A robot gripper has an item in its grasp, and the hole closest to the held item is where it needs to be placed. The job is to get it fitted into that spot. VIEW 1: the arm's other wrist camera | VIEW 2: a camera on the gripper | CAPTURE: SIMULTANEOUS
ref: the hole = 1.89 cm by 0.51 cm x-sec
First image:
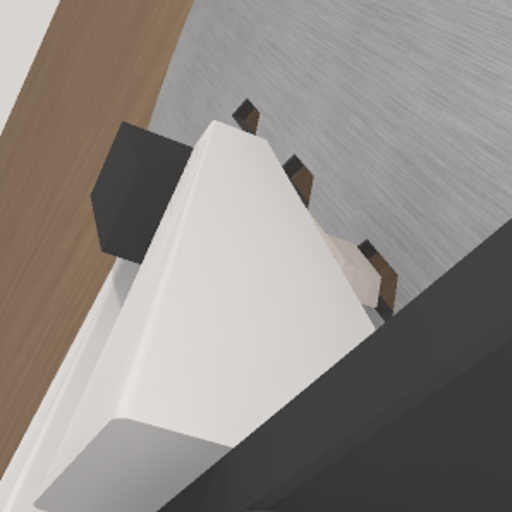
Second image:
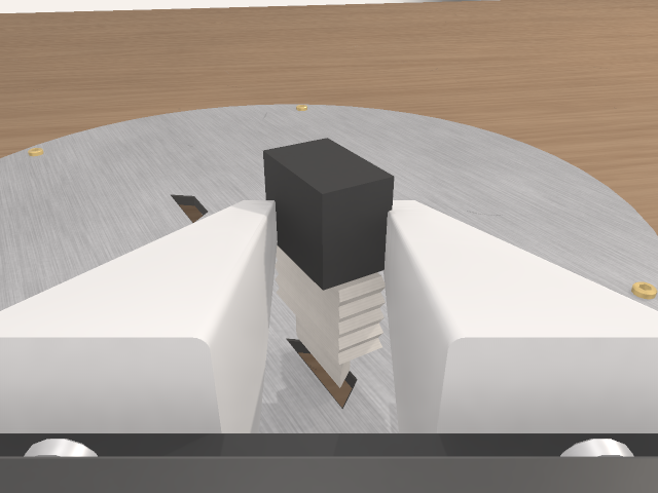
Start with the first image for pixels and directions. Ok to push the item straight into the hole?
Yes. It's lined up and straight, so slide it straight in.
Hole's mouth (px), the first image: (372, 274)
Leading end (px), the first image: (362, 270)
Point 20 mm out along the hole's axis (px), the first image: (238, 227)
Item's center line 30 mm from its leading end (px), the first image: (154, 197)
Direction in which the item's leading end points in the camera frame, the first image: [0.90, 0.33, 0.28]
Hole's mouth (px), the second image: (326, 365)
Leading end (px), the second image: (325, 358)
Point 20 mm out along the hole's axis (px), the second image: (325, 267)
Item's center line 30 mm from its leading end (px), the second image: (325, 199)
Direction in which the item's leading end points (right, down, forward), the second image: [0.00, 0.86, 0.50]
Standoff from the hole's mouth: 1.5 mm
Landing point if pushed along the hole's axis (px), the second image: (325, 364)
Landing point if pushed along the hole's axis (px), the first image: (372, 274)
